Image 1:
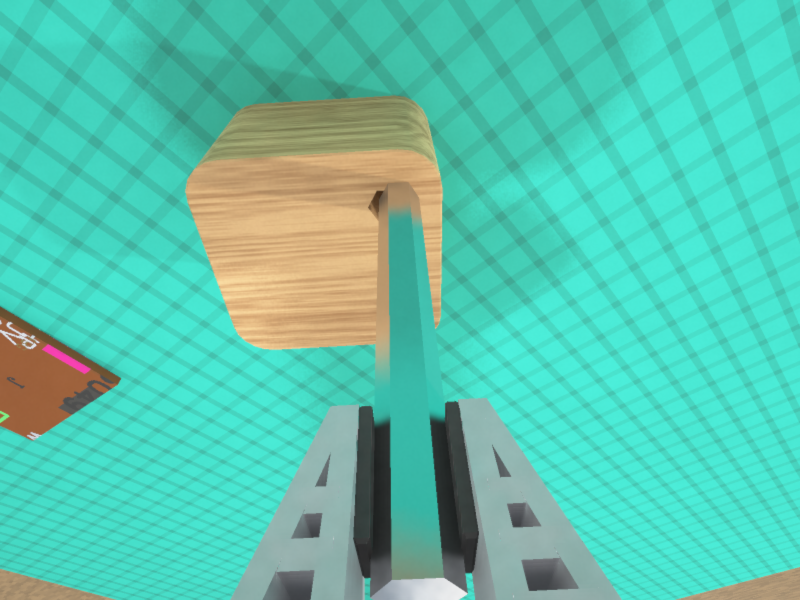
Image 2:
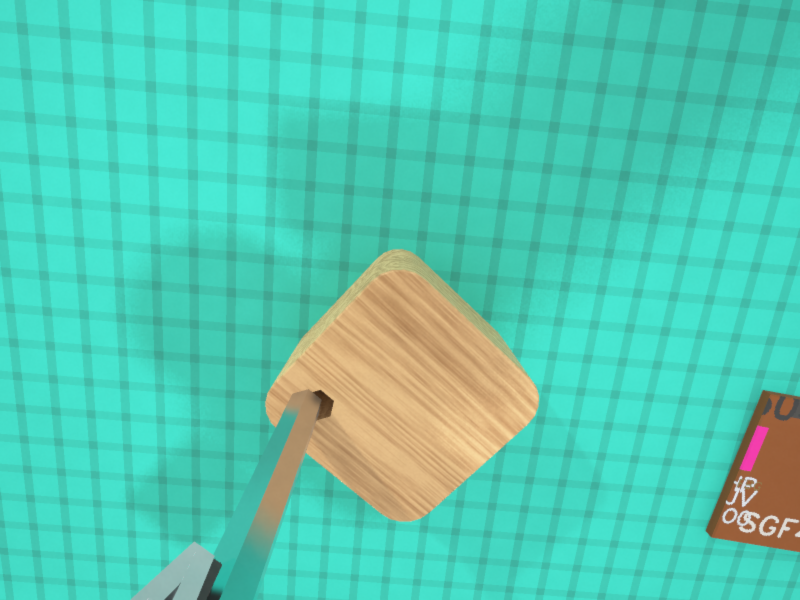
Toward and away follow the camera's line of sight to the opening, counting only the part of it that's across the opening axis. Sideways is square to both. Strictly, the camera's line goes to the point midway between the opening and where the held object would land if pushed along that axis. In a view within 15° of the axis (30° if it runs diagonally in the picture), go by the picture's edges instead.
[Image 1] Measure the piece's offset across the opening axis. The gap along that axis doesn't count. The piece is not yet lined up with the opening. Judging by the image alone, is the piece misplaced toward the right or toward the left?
Toward the right
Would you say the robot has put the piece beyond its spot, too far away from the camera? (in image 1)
No
